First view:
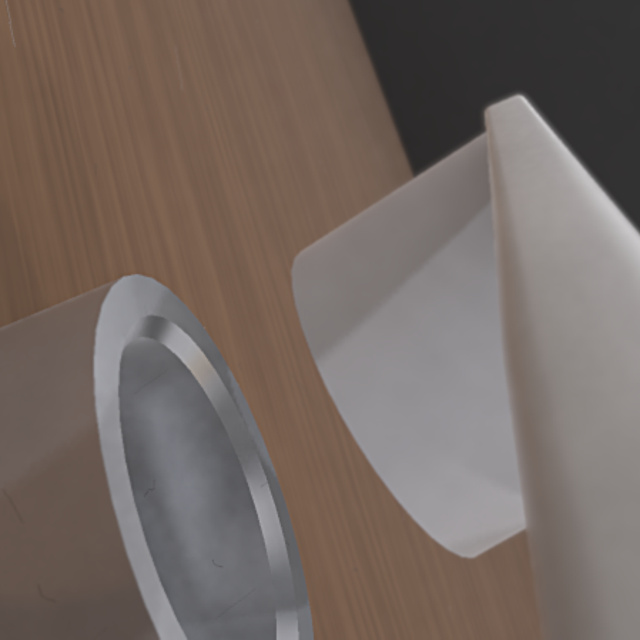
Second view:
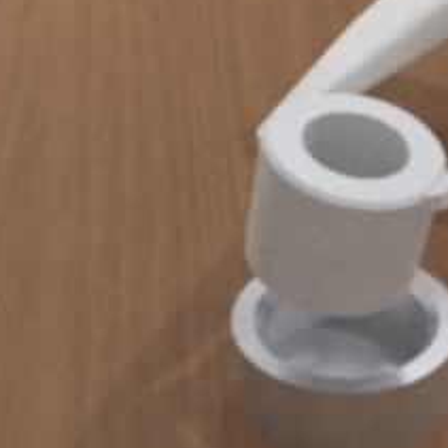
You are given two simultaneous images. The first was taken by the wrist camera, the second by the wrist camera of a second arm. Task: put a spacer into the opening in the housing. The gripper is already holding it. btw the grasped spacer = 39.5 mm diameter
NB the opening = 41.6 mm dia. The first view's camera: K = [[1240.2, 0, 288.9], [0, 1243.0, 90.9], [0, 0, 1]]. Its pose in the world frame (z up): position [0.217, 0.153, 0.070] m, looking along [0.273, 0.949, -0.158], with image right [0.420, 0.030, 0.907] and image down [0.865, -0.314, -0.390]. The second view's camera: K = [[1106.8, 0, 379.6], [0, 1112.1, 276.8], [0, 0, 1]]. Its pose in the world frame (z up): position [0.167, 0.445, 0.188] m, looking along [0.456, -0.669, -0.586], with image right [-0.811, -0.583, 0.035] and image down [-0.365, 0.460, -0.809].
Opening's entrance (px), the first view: (215, 504)
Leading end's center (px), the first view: (391, 395)
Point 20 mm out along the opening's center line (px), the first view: (375, 444)
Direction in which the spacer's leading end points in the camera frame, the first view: [-0.81, 0.55, 0.21]
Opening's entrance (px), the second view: (346, 316)
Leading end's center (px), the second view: (331, 254)
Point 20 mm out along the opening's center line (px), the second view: (348, 248)
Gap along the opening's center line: 22.5 mm
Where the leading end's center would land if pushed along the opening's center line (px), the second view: (330, 332)
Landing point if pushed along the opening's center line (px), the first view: (218, 462)
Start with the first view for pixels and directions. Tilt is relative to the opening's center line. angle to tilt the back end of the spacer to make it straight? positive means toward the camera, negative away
-6°
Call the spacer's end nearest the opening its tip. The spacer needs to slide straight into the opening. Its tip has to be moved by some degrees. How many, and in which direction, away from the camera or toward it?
6 degrees, toward the camera.
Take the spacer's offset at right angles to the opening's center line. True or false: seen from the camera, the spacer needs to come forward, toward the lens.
True
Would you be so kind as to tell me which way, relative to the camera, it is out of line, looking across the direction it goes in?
Away from the camera
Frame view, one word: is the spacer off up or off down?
up
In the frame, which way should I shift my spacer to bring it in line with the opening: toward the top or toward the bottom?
bottom
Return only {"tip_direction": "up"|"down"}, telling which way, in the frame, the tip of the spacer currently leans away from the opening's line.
{"tip_direction": "down"}
